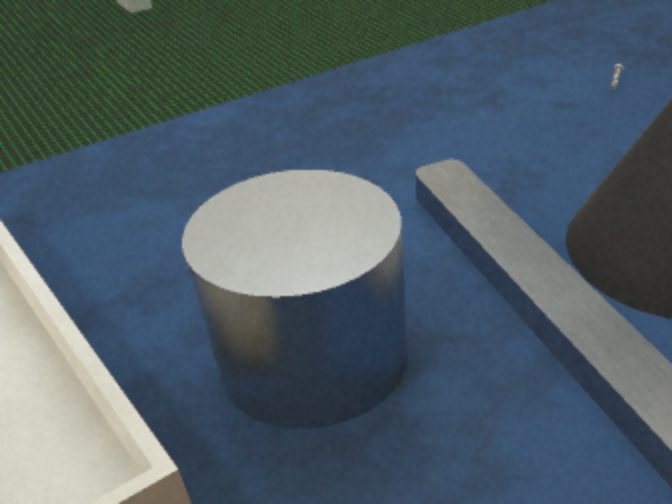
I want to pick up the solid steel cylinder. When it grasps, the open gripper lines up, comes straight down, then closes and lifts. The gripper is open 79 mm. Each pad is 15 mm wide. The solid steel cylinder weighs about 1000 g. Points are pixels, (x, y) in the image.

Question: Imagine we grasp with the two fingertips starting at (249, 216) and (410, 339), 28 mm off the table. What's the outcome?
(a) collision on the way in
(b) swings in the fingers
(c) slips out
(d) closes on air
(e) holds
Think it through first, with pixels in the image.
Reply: Way in: clear.
The fingers overlap it by 21 mm from their tips.
Width at the pads: 57 mm
Once gripped, the pads press on it head-on.
Weight: about 1000 g
Center of mass: (304, 296), 8 mm horizontally from the middle of where it's gripped
The pads can hold that.
Answer: e
